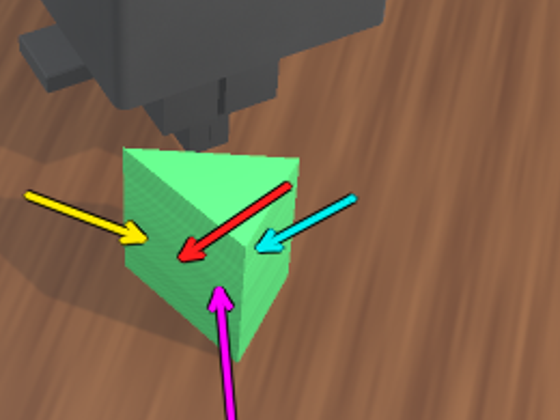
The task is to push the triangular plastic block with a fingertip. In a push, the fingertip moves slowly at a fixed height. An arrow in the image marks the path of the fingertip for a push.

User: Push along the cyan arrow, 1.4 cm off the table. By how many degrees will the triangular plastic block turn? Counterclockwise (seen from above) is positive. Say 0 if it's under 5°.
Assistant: -20
